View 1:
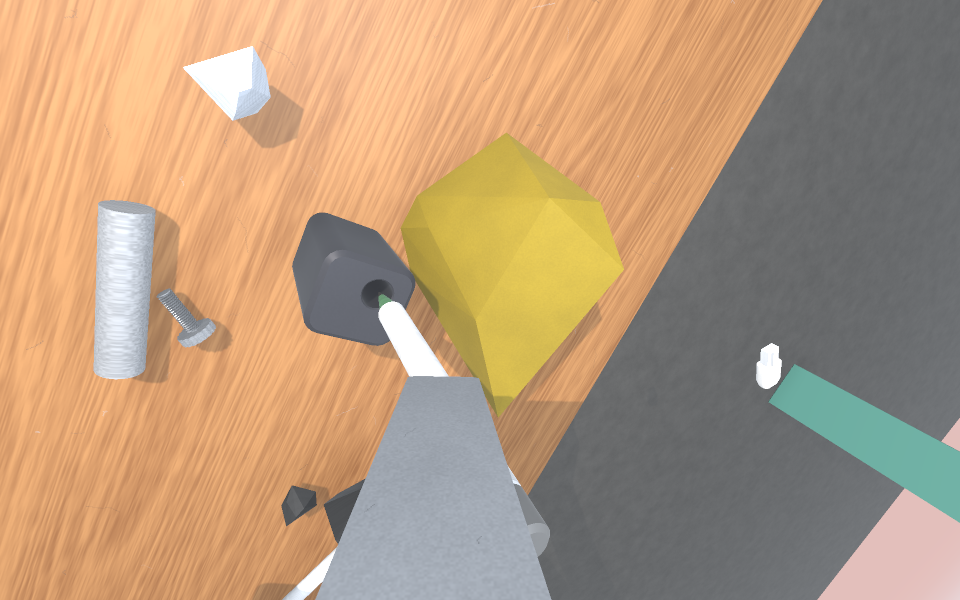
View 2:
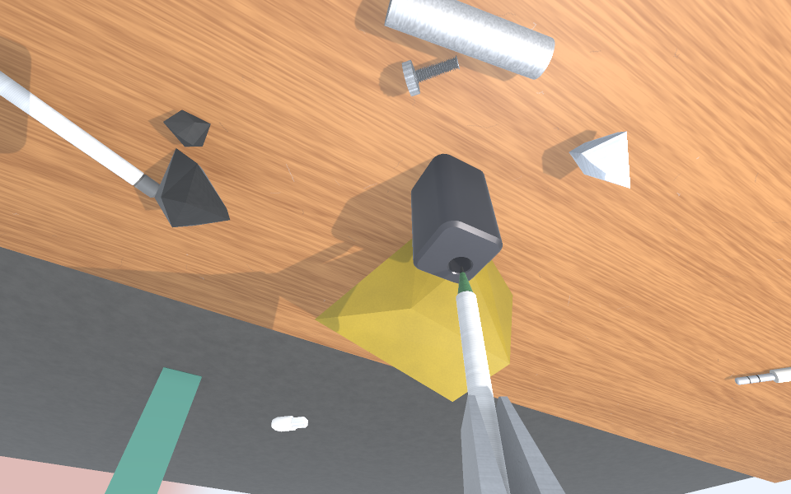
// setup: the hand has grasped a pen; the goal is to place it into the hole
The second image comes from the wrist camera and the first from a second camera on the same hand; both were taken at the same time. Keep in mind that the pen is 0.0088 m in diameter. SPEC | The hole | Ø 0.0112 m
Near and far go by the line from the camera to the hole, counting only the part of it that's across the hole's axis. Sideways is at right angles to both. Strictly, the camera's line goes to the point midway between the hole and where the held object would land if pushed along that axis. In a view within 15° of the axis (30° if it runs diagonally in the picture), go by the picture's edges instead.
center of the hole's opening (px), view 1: (377, 294)
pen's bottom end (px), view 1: (379, 292)
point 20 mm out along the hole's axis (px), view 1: (391, 317)
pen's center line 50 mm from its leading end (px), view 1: (419, 361)
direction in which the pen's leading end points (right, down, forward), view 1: [-0.40, -0.39, 0.83]
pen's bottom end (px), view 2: (461, 266)
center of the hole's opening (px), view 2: (460, 265)
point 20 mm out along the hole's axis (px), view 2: (465, 299)
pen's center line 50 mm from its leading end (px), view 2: (475, 363)
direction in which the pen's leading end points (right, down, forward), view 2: [0.01, -0.70, 0.71]
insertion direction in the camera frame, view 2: [0.01, -0.70, 0.71]
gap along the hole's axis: 0.2 mm
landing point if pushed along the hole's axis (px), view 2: (461, 266)
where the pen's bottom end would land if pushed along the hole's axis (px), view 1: (379, 292)
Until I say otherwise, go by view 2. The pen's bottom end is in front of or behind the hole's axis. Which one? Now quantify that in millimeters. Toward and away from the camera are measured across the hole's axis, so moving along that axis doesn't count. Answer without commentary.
behind, 0.7 mm
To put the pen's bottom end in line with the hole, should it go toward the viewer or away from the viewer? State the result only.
toward
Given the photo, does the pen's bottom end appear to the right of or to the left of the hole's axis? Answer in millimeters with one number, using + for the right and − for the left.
0.5
